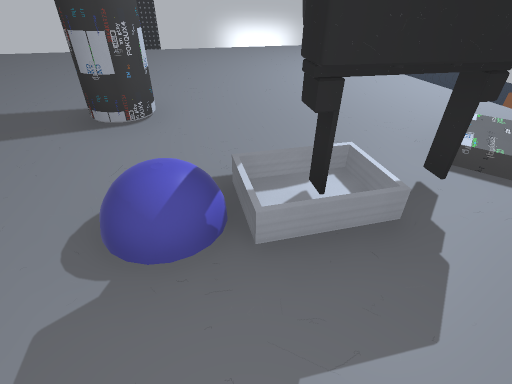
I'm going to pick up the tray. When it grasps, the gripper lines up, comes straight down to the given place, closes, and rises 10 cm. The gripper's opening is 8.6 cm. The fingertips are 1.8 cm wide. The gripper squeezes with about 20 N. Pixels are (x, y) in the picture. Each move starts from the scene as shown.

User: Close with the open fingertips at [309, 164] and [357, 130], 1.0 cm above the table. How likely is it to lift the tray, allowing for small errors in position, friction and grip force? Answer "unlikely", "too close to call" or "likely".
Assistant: unlikely

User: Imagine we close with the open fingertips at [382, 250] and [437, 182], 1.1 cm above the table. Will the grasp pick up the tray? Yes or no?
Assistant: No

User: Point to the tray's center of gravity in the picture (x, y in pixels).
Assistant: [310, 189]

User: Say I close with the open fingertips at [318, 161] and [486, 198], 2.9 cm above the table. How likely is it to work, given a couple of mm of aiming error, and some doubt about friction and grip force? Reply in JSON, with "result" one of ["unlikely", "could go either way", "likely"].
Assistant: {"result": "unlikely"}

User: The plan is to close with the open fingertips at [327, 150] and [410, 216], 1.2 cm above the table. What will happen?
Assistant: It's held firmly, and lifts cleanly.

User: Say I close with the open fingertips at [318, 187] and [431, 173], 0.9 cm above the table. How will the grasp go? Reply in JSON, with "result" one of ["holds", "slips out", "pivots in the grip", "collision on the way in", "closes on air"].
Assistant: {"result": "holds"}
